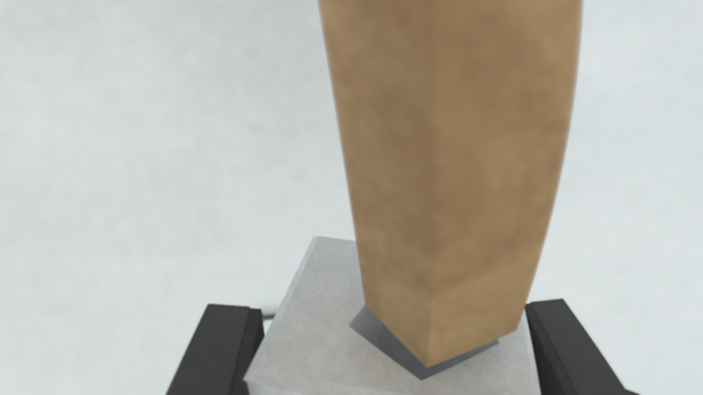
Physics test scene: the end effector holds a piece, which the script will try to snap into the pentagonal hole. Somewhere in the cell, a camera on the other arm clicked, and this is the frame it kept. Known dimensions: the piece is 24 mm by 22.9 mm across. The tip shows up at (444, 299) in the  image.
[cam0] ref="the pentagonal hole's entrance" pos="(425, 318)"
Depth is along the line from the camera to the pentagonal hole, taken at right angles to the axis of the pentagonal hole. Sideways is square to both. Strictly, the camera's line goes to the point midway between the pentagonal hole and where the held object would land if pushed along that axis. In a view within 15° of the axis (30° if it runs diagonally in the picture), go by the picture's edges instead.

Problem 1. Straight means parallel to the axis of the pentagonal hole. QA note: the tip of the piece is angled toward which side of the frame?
Right

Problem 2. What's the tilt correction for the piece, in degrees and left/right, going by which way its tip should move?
5° left

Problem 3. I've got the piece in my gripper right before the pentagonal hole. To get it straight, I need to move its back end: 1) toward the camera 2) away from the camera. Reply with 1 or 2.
2

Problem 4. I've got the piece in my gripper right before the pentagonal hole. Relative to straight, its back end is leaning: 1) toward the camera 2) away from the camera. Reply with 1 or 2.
1

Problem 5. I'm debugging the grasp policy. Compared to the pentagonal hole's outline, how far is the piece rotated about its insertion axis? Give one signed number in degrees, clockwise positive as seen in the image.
9°

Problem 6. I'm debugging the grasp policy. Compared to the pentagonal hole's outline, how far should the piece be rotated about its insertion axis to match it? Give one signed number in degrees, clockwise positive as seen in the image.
-9°

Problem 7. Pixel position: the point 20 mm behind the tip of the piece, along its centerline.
(451, 201)

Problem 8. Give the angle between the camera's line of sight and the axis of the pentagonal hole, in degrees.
46

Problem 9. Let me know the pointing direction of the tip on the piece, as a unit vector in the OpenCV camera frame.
[0.15, 0.81, 0.56]

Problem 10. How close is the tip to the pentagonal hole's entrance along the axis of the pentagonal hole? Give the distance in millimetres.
4.8 mm

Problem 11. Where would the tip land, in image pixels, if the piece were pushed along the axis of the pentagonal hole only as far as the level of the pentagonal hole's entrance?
(439, 320)
